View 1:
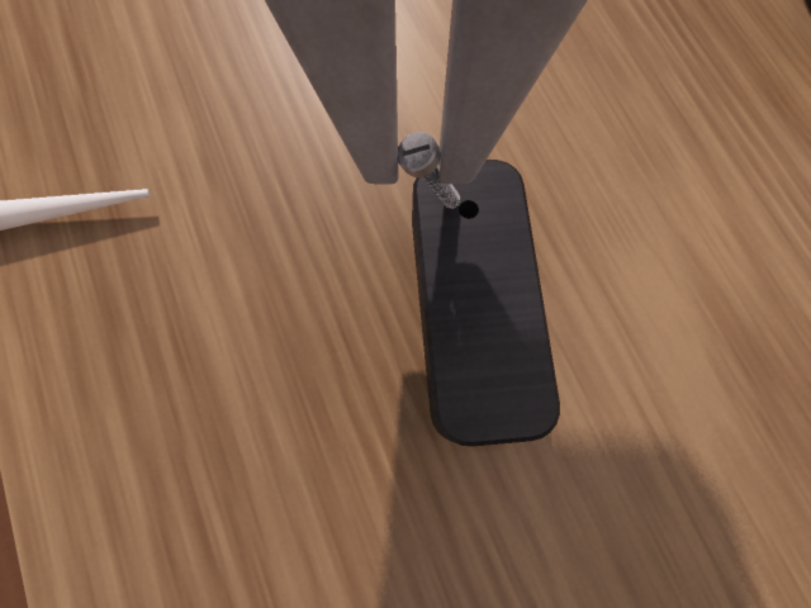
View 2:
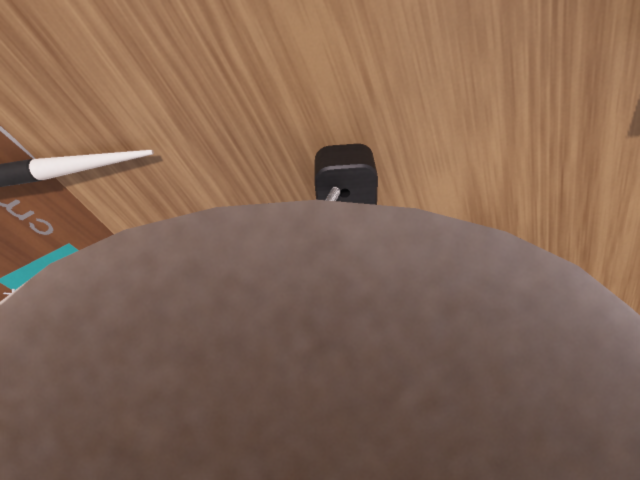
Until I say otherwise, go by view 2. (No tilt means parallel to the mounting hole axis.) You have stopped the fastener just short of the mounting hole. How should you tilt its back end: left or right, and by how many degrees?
Right, 21.2°

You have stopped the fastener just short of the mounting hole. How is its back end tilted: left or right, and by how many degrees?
Left, 21.2°

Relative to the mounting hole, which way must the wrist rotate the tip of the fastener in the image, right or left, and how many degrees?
Left, 21.2 degrees

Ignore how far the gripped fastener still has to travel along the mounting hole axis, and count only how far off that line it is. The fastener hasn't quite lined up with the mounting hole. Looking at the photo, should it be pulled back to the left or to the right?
It should be pulled back to the right.

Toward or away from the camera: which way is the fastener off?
Toward the camera

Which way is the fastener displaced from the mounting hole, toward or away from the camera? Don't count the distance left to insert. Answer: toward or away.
toward
